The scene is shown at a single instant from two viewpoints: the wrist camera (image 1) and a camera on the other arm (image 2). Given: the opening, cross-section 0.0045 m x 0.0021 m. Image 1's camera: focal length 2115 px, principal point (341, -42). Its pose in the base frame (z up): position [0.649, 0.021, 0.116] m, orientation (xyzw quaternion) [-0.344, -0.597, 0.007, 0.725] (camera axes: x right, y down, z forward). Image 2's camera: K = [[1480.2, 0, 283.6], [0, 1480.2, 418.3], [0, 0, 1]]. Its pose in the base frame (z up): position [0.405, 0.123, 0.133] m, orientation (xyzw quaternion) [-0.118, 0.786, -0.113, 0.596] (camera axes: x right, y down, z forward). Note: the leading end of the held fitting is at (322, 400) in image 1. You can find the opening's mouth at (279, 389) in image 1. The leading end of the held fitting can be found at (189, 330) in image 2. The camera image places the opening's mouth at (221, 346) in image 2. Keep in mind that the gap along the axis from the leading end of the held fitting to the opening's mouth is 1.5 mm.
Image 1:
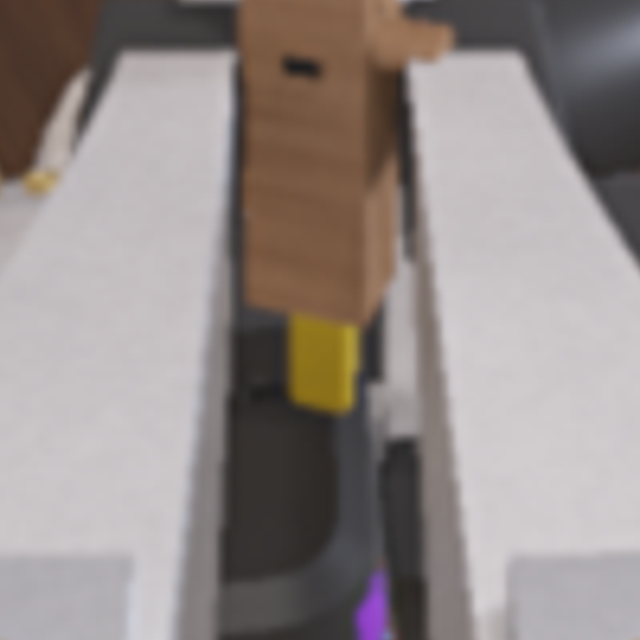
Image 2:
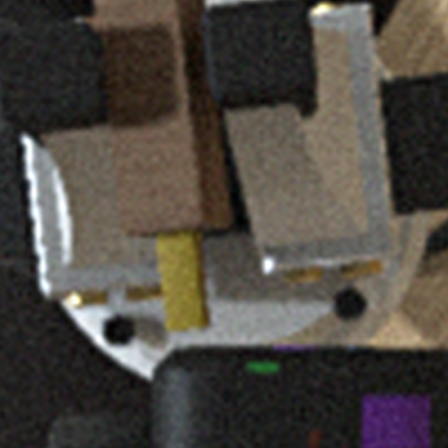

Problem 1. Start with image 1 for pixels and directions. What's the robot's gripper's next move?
Swing the held fitting's back end 7 degrees left, pivoting on its tip. Turn it 21 degrees counterclockwise, as seen from its back end. Shift the held fitting 2.8 mm left and 3.8 mm to the far side. Then push it straight in.
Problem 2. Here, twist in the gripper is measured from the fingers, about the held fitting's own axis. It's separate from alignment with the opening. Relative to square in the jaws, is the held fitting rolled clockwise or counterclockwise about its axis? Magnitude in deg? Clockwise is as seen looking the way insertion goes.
Hard to tell from this view: somewhere between 27 degrees clockwise and 15 degrees counterclockwise. A closer look or another angle would help.
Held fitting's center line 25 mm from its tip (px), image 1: (322, 74)
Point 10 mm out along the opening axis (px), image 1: (261, 269)
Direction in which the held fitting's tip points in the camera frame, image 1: [0.00, 0.90, 0.45]
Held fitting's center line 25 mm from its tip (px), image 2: (156, 55)
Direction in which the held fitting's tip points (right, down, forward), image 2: [0.11, 0.99, 0.05]
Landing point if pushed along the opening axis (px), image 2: (189, 346)
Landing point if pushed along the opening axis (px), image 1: (325, 417)
